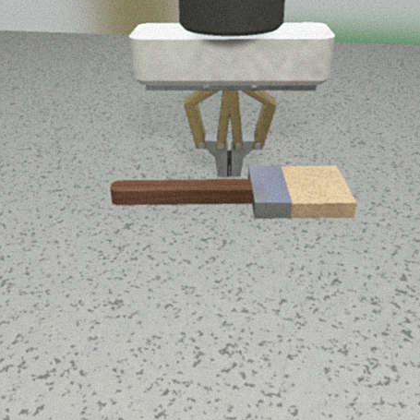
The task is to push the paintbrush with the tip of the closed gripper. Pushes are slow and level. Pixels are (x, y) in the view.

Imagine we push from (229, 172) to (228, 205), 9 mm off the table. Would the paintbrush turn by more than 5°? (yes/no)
yes
